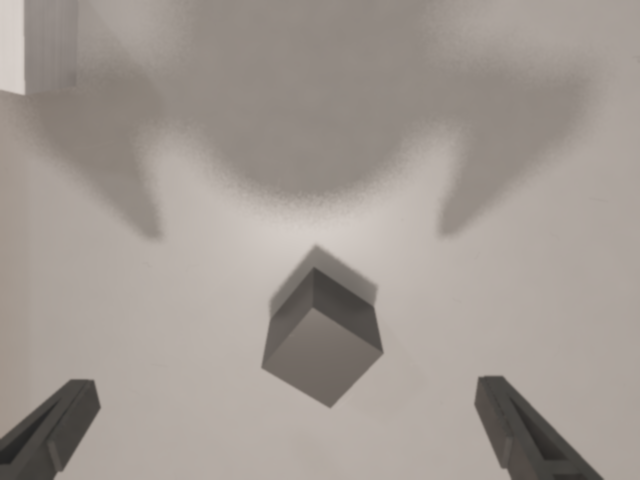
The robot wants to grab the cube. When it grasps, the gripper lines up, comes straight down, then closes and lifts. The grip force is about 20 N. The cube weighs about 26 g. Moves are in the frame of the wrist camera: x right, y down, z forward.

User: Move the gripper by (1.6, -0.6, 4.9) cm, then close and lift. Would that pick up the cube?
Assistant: Yes
